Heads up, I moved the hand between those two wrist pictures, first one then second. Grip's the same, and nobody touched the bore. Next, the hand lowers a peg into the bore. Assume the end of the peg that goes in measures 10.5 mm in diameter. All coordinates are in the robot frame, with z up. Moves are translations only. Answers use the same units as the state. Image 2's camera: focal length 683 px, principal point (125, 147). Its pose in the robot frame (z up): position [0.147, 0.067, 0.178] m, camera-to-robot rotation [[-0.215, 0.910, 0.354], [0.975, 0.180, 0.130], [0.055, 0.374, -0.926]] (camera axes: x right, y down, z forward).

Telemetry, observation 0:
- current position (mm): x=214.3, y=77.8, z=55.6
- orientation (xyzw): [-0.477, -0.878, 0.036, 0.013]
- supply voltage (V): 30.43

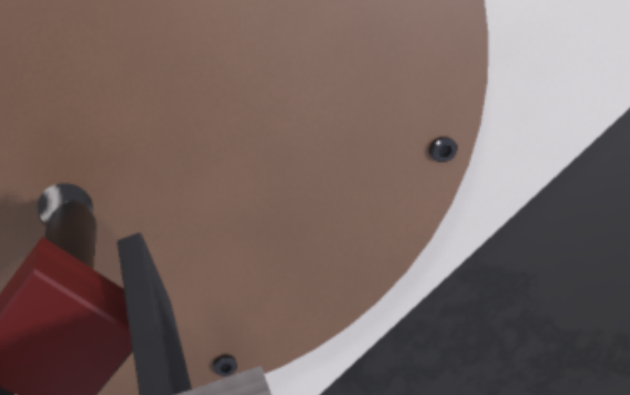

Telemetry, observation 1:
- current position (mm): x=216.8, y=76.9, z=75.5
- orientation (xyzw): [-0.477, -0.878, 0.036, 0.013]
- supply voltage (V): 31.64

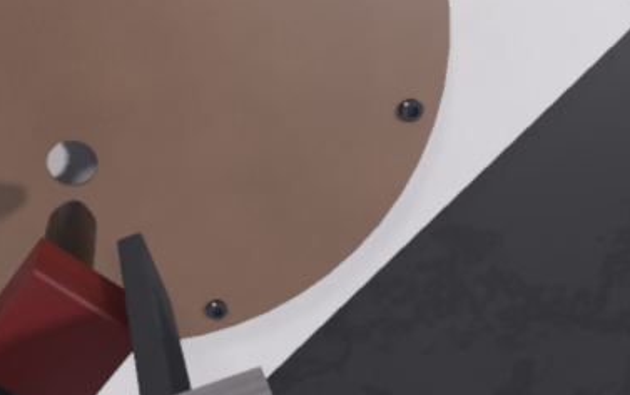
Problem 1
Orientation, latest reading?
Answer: [-0.477, -0.878, 0.036, 0.013]
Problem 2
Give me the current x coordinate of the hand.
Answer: 216.8 mm
